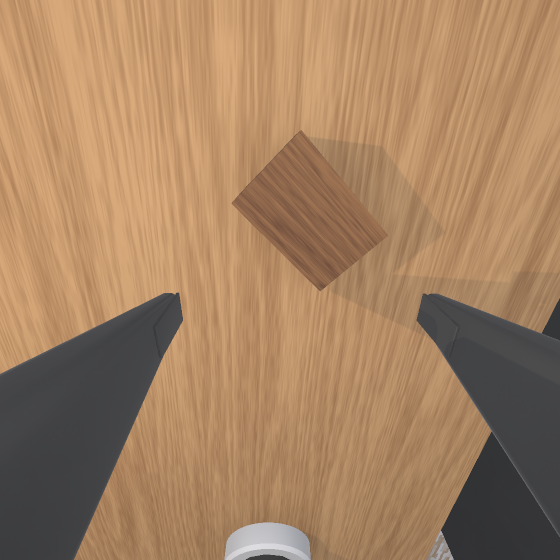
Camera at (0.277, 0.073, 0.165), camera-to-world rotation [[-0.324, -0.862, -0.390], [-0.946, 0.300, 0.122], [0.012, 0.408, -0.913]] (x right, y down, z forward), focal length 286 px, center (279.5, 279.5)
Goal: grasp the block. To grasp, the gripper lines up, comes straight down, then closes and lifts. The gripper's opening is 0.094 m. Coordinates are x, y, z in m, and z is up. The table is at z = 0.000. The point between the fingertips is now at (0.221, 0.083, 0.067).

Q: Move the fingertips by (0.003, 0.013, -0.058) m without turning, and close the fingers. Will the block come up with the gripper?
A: No

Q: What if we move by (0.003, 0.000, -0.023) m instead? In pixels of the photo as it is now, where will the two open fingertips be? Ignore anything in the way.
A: (193, 277) and (396, 277)

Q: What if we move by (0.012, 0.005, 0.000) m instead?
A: (154, 283) and (402, 283)
